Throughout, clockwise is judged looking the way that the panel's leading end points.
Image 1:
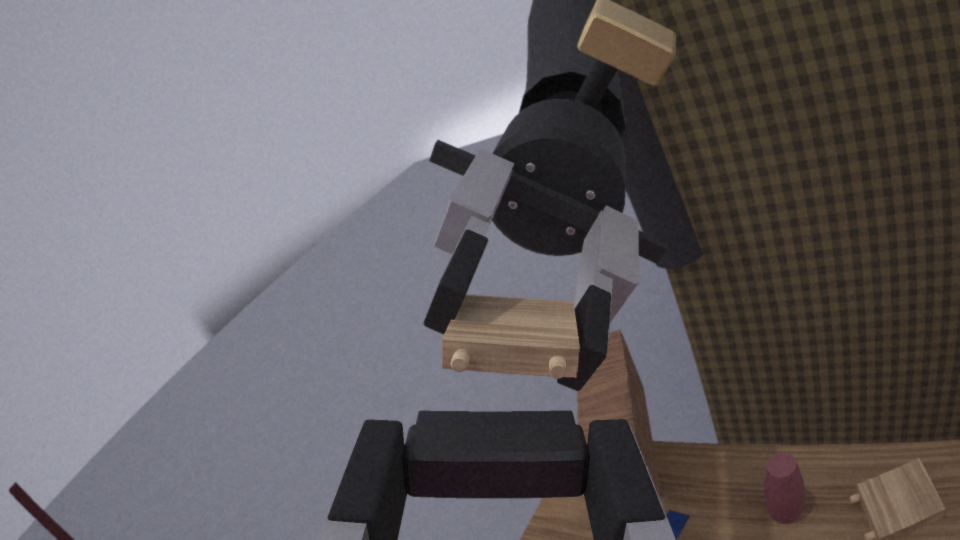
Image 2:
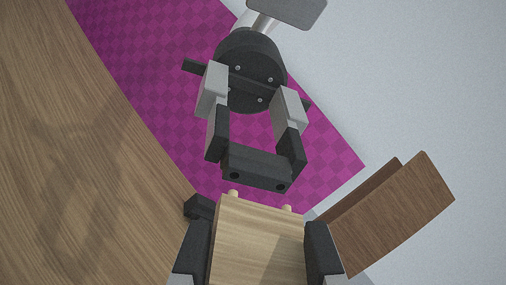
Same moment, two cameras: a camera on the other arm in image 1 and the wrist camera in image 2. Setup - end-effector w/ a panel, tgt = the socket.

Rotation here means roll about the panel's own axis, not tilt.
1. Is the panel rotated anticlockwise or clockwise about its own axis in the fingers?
clockwise
